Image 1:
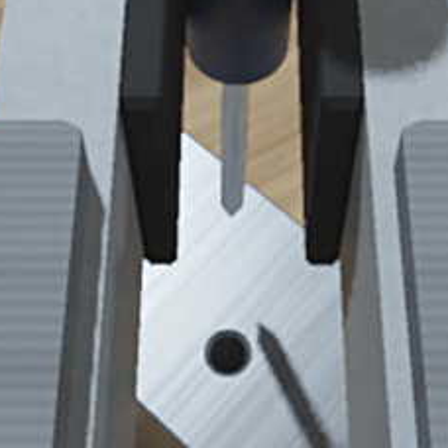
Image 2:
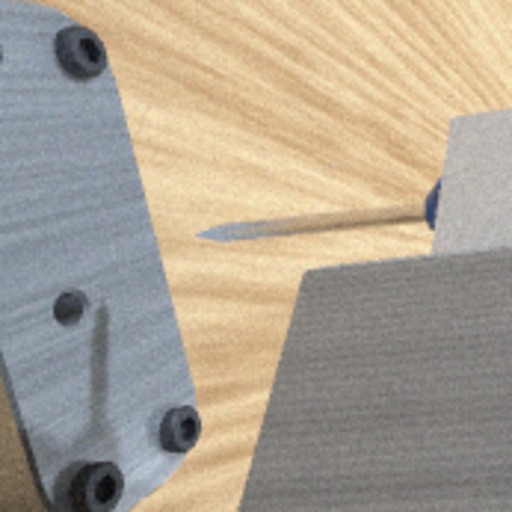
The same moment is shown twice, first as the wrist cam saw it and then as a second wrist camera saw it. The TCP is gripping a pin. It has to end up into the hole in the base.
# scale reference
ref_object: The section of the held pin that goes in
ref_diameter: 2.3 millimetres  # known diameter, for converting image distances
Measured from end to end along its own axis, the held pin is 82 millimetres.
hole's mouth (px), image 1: (227,352)
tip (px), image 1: (231,217)
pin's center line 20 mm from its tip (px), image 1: (235,111)
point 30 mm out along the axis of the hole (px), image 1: (224,222)
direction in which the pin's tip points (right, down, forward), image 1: [-0.02, 0.59, 0.80]
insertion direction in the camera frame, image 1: [0.00, 0.60, 0.80]
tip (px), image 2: (196,235)
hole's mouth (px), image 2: (72,309)
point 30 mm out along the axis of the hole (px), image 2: (323,283)
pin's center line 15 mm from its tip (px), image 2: (316,223)
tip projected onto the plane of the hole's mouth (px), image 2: (107,246)
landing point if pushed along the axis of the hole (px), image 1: (232,266)

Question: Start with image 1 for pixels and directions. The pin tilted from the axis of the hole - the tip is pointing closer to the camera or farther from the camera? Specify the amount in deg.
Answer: 0°

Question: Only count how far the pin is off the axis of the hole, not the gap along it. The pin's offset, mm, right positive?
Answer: 1 mm

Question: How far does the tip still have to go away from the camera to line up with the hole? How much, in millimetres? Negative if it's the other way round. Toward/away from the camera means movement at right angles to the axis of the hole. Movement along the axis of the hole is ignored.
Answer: -9

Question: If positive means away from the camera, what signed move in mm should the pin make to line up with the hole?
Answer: -9 mm
